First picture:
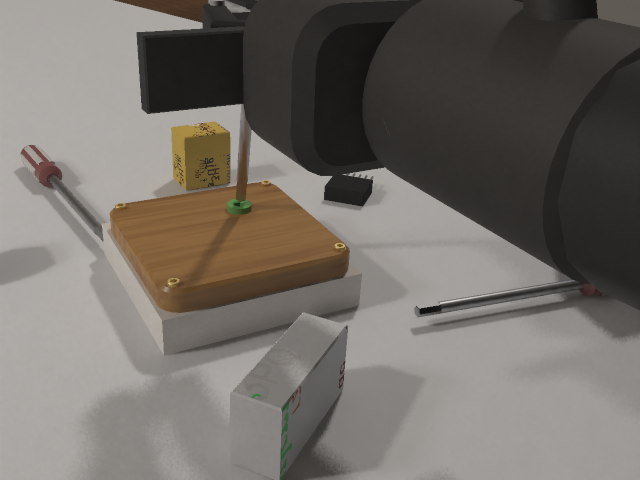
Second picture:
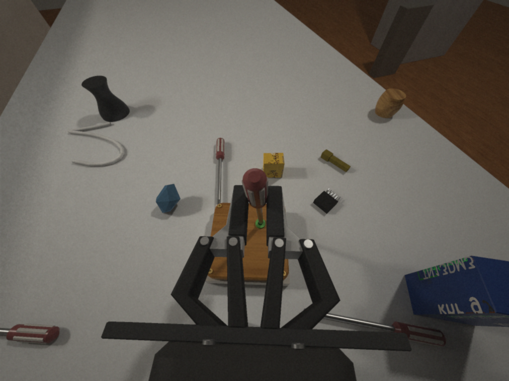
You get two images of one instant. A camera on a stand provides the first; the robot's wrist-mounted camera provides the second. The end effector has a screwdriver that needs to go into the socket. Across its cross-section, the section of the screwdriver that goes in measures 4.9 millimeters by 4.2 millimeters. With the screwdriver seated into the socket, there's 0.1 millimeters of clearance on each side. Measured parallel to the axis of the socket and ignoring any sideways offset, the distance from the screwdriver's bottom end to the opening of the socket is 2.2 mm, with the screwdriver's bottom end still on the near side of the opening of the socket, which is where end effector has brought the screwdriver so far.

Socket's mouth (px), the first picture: (239, 203)
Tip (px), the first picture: (240, 199)
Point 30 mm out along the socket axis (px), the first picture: (239, 138)
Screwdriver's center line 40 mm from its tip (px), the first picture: (246, 120)
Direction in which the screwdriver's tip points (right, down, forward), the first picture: [-0.12, 0.76, 0.64]
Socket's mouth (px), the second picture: (260, 223)
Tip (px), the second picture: (261, 222)
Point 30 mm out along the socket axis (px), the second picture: (260, 210)
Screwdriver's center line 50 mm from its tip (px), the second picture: (259, 211)
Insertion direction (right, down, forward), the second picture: [0.01, 0.54, 0.84]
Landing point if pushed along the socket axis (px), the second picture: (261, 223)
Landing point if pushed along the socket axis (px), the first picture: (240, 203)

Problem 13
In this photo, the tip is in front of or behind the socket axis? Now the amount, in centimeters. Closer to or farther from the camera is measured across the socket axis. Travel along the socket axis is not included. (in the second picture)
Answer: 0.0 cm

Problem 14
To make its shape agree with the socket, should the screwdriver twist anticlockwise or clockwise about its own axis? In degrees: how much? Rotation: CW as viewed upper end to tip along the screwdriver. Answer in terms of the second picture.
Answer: Unclear from this view: somewhere between 34.0° clockwise and 5.0° anticlockwise. I'd look again from closer, or from another side.

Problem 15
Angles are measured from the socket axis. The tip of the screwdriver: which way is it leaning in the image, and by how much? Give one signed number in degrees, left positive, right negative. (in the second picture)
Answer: -2.1°

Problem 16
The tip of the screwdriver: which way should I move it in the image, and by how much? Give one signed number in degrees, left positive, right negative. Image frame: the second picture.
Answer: 2.1°

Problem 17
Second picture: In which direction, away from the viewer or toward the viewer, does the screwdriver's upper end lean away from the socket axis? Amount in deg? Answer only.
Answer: Toward, 13.3°

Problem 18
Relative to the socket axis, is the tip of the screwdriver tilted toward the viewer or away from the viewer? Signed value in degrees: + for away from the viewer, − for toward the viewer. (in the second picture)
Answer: 13.3

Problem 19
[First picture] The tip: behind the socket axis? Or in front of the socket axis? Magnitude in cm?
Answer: 0.0 cm
